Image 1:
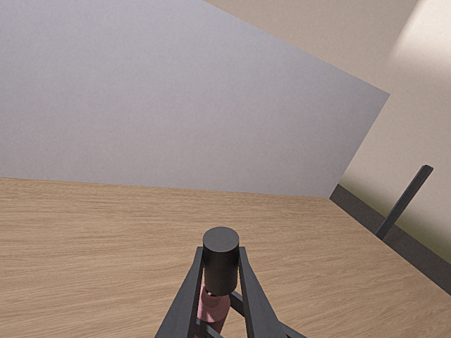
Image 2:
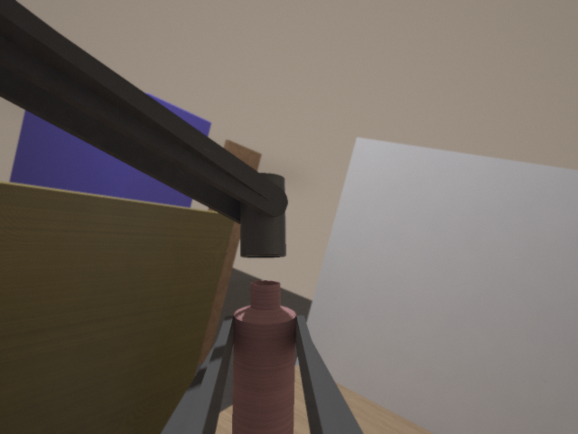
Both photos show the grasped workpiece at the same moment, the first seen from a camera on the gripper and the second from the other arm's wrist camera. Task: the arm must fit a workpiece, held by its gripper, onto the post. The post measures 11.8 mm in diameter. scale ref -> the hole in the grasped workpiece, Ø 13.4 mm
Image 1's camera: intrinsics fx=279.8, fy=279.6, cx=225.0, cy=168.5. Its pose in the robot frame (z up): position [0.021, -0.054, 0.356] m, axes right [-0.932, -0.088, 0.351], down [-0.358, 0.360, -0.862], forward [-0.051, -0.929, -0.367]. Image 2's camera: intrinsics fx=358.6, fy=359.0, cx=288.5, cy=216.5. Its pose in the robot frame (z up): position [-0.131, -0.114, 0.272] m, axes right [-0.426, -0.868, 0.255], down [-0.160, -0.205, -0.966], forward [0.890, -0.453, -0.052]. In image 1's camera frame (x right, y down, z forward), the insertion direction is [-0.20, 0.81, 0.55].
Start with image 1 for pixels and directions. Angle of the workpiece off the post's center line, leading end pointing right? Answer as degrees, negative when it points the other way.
12

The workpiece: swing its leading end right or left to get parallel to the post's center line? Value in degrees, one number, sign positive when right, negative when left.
-12

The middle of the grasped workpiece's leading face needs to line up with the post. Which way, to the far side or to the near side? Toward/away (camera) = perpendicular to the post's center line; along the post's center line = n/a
Far side

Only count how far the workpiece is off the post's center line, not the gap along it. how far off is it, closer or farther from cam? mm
closer, 2 mm

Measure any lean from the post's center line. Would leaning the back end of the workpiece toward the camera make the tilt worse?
No
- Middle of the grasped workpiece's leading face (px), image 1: [220, 281]
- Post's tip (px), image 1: [213, 288]
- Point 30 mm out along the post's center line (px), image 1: [223, 254]
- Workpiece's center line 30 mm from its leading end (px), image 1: [221, 240]
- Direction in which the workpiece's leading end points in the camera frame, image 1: [-0.01, 0.88, 0.48]
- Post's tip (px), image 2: [265, 282]
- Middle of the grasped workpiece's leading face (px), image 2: [263, 256]
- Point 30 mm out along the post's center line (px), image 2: [267, 207]
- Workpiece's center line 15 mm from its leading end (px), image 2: [263, 218]
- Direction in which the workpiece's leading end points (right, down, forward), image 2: [0.02, 0.98, -0.18]
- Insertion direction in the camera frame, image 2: [-0.02, 1.00, 0.02]
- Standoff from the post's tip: 11 mm
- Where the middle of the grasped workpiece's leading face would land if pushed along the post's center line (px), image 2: [262, 284]
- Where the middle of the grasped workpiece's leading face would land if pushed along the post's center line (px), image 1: [217, 293]

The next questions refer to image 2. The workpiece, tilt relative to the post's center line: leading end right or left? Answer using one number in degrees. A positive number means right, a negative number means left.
1
